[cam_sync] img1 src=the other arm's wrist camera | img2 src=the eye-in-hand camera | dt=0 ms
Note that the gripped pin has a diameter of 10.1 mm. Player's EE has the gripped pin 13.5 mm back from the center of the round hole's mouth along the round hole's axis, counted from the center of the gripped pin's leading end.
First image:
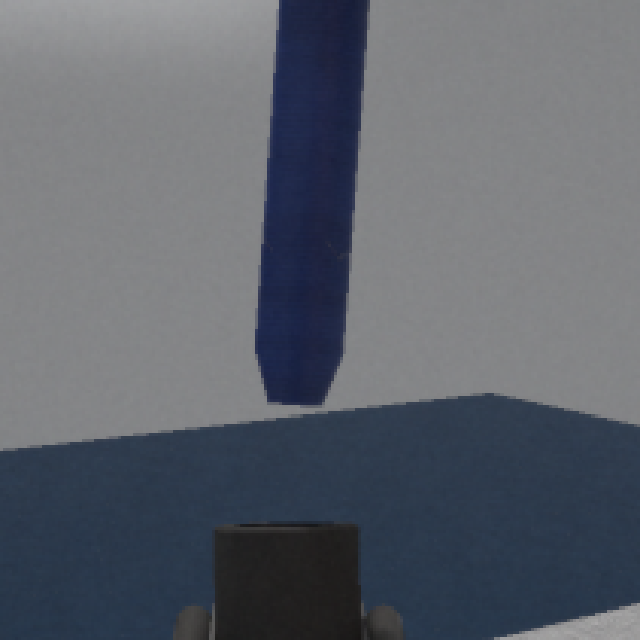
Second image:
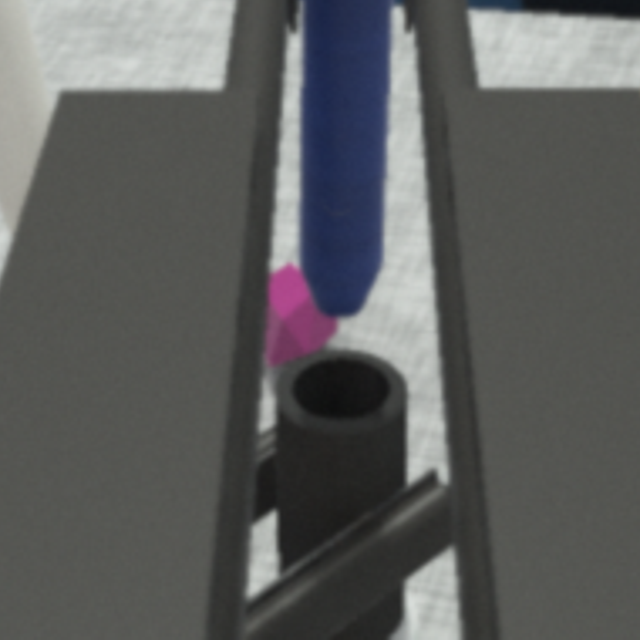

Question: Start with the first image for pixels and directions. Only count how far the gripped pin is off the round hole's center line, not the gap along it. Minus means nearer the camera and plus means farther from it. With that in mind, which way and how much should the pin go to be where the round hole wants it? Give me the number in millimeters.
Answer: +0.9 mm

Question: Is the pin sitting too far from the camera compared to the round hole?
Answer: No

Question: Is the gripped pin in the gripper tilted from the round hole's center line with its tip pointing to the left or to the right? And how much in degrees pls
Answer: 5° left

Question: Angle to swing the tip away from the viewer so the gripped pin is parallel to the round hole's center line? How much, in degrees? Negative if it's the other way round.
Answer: -2
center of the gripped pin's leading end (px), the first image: (294, 405)
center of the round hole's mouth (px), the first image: (286, 525)
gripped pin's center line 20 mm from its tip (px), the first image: (307, 226)
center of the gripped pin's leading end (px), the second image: (339, 302)
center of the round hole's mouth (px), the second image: (341, 388)
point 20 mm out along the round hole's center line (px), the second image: (340, 248)
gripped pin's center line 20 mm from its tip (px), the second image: (343, 164)
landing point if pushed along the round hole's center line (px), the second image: (339, 395)
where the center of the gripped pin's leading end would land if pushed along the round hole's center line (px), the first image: (296, 525)

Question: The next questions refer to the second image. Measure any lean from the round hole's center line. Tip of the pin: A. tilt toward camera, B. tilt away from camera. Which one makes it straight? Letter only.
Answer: A

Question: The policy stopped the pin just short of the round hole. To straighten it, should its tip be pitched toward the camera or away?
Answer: Its tip should be pitched toward the camera.

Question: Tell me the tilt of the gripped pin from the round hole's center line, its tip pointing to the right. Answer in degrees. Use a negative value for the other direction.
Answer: -1
